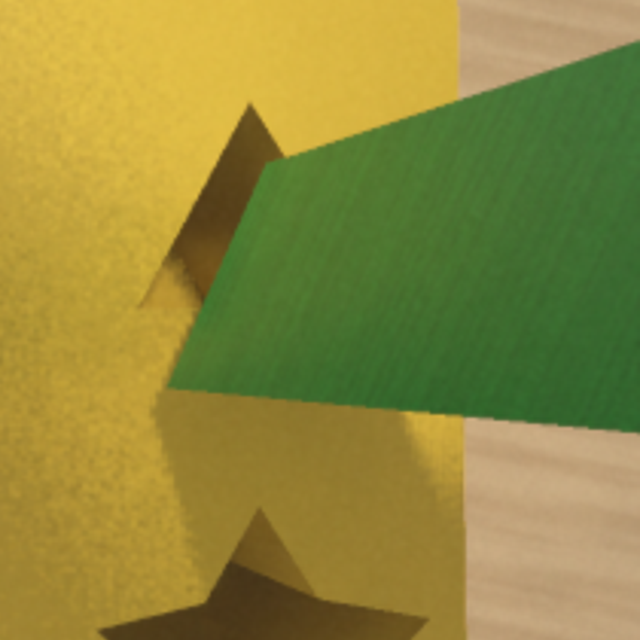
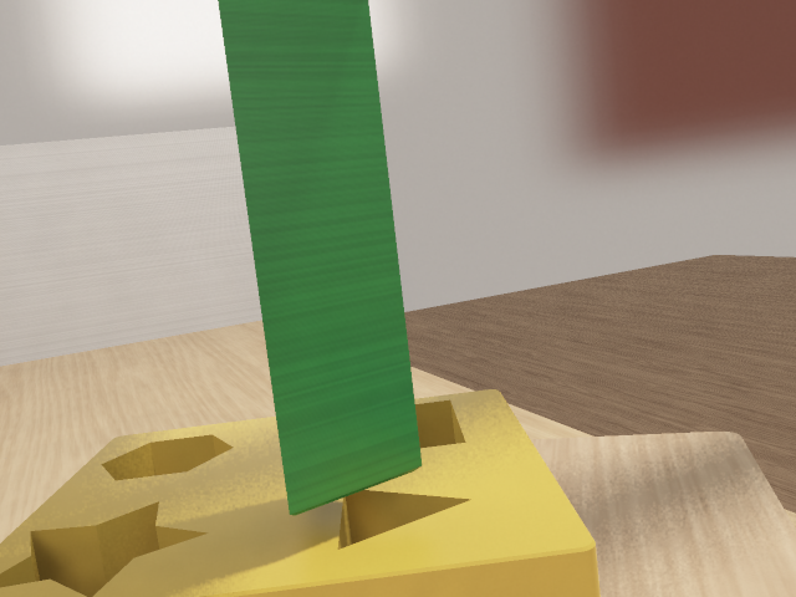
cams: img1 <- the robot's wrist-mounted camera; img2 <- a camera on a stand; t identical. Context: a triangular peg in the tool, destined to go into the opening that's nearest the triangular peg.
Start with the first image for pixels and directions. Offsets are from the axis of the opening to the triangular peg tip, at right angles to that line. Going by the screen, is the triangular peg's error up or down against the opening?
The error is down on the screen.
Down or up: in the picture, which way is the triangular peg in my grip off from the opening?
down
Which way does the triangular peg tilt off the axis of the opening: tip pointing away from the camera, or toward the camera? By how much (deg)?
0 degrees
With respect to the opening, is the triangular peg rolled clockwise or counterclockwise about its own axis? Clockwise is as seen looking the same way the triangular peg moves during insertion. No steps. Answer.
counterclockwise
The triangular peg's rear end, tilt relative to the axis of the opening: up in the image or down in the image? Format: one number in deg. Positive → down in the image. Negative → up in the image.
0
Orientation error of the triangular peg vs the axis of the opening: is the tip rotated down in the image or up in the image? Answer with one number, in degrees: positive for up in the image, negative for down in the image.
0
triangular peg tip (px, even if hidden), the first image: (277, 304)
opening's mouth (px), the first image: (253, 236)
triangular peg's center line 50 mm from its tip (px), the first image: (465, 290)
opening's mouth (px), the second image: (385, 510)
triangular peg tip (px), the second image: (336, 483)
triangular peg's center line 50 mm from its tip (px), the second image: (312, 297)
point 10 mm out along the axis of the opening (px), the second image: (380, 474)
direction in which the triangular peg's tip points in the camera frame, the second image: [0.11, 0.98, 0.13]
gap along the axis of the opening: 9.2 mm
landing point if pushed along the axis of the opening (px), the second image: (340, 515)
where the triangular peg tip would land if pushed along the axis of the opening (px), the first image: (252, 305)
